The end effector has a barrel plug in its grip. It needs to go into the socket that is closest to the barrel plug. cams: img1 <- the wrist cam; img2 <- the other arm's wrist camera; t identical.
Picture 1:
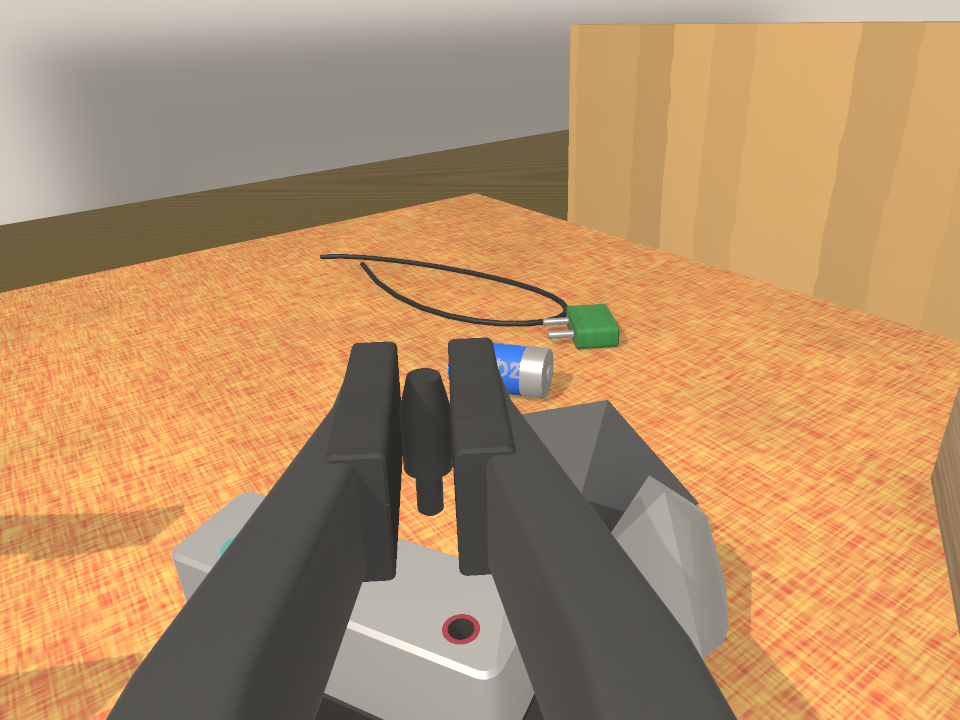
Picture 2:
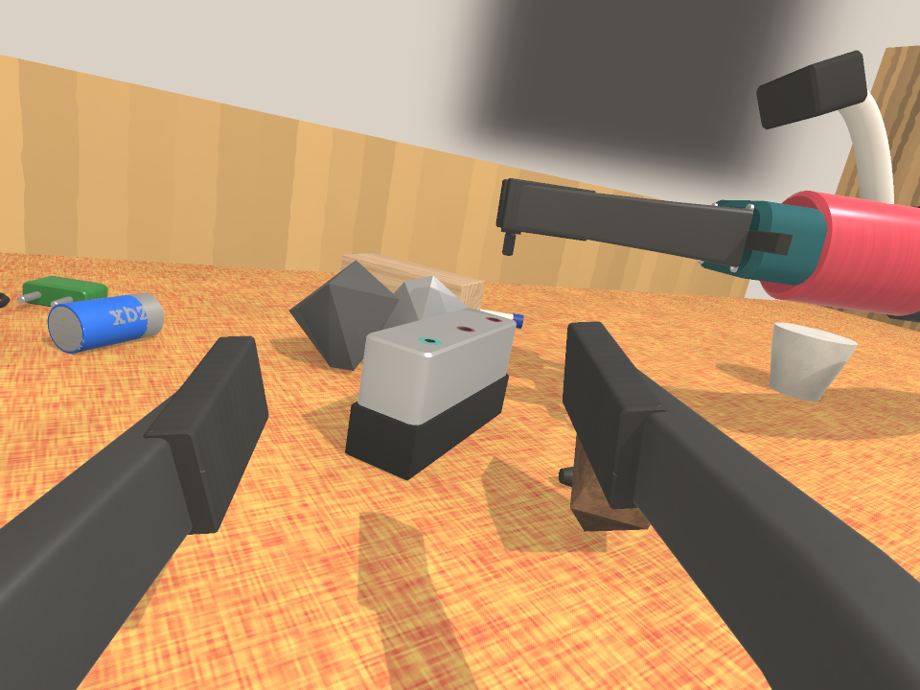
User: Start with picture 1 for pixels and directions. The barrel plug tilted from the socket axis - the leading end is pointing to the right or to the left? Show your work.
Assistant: Leading end at (430, 510)
30 mm back along its center line: (423, 381)
If it were straight, that would be at (419, 384)
The difference has a component of 4.8 px to the right
At about 5.3 px/mm, that's 4.8 / 5.3 = 0.9 mm
Its rear end leans asin(0.9 / 30) = 2° that way, so its leading end points to the left
Final answer: Left

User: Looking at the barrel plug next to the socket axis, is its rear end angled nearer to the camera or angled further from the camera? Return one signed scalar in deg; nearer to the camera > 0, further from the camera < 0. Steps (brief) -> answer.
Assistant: If it were straight, the barrel plug would be seen about 51° from end-on
It's seen about 53° from end-on
Its rear end leans 53 - 51 = 2° further from the camera, so its leading end points nearer to the camera
Final answer: -2
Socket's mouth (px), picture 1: (461, 629)
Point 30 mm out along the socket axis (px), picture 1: (453, 527)
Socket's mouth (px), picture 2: (493, 319)
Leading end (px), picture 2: (507, 255)
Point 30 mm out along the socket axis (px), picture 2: (505, 263)
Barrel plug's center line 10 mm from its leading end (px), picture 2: (510, 235)
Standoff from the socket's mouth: 34.5 mm
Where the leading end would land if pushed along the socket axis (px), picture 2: (493, 321)
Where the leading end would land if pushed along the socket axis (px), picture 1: (441, 628)

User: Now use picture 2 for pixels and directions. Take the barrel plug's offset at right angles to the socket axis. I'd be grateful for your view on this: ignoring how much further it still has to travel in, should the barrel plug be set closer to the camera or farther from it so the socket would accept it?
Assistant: farther

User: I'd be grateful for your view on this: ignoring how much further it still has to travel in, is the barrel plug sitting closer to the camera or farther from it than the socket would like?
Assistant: closer
